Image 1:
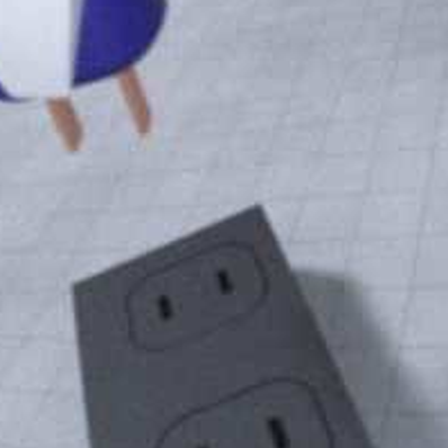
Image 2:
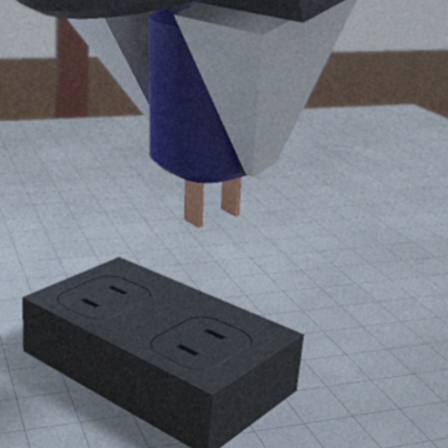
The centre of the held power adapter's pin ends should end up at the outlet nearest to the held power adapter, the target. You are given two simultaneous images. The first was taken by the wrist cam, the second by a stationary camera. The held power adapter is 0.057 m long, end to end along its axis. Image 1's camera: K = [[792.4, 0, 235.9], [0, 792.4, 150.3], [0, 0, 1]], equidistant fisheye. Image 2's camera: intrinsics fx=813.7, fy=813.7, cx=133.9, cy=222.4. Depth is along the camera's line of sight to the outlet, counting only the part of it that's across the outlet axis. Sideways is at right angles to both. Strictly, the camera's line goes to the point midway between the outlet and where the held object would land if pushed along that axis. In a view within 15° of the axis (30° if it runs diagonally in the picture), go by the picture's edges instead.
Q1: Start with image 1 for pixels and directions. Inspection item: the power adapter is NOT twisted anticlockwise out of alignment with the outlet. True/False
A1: True
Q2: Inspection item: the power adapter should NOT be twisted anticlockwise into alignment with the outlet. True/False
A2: False
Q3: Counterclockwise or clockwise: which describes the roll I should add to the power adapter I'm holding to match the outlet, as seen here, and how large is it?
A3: Counterclockwise, 14°.
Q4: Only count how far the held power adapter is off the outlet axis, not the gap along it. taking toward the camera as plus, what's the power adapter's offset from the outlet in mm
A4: -0.6 mm
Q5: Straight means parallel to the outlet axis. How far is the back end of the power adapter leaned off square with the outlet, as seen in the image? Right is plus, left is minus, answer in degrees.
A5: 3°
